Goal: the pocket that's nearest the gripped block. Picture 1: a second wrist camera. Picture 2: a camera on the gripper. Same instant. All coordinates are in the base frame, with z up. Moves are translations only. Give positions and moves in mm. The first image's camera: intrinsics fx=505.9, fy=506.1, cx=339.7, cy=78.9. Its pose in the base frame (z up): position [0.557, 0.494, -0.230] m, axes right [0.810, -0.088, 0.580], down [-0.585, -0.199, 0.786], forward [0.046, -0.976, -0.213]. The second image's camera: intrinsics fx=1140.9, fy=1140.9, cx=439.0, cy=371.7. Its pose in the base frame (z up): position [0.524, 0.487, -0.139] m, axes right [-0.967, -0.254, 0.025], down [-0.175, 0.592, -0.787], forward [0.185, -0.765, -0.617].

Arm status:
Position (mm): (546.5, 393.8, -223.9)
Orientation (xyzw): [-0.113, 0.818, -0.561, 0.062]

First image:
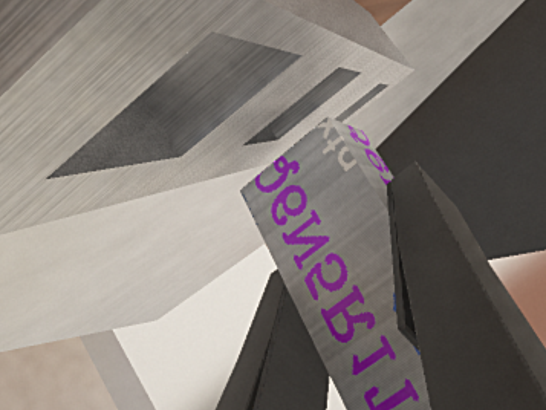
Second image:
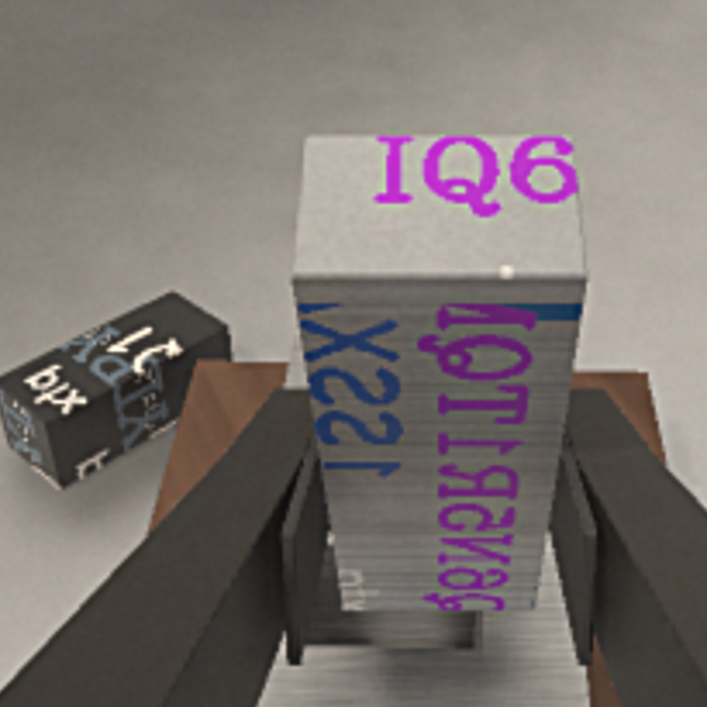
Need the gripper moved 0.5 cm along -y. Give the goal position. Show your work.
Now at (546.5, 393.8, -223.9)
Move by (0.0, -5.0, 0.0)
x: 546.5 + 0.0 = 546.5
y: 393.8 - 5.0 = 388.8
z: -223.9 + 0.0 = -223.9
Answer: (546.5, 388.8, -223.9)

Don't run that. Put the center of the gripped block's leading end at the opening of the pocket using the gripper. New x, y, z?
(552.8, 395.4, -231.8)
